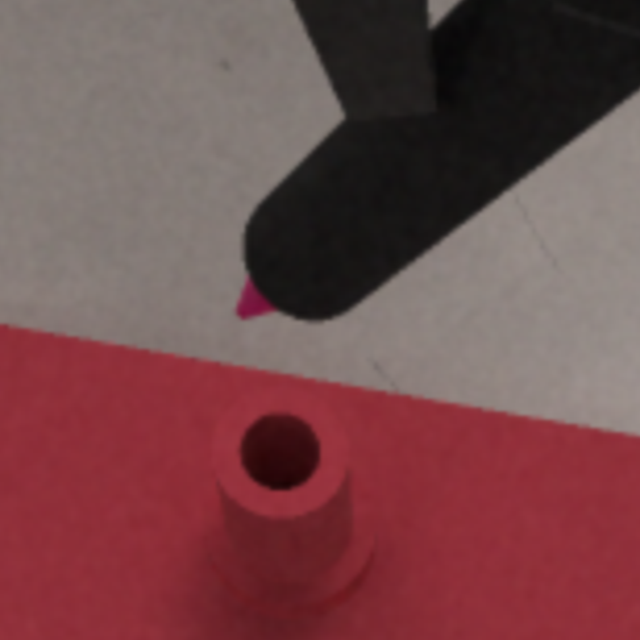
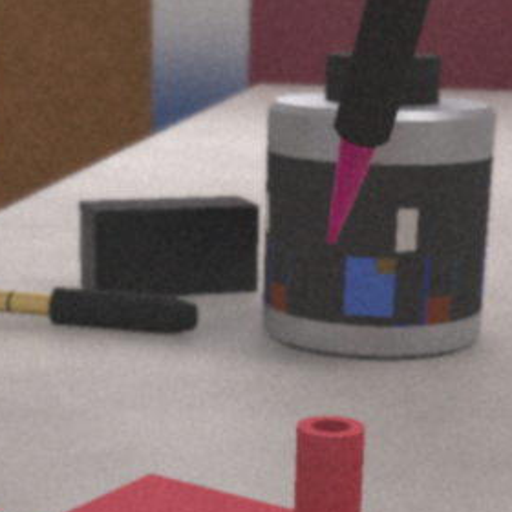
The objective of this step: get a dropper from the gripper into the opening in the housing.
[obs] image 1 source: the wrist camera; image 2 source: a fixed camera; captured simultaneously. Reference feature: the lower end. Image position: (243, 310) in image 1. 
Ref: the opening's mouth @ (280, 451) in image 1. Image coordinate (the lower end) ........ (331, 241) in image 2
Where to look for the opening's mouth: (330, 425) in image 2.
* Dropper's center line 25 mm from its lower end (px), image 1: (337, 228)
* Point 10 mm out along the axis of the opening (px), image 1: (274, 408)
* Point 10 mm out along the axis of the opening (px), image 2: (333, 365)
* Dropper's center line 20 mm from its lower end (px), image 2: (364, 119)
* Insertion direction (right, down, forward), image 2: [-0.02, 0.95, 0.31]
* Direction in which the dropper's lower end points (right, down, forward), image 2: [-0.21, 0.82, 0.54]
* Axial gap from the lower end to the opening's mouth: 29.6 mm
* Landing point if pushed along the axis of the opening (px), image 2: (323, 425)
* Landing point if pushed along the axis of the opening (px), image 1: (265, 453)

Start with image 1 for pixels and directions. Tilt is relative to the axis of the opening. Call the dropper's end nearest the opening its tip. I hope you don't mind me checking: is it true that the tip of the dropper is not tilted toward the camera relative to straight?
Yes

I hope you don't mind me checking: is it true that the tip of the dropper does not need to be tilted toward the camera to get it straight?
No

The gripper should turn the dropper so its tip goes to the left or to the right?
So the tip goes to the right.
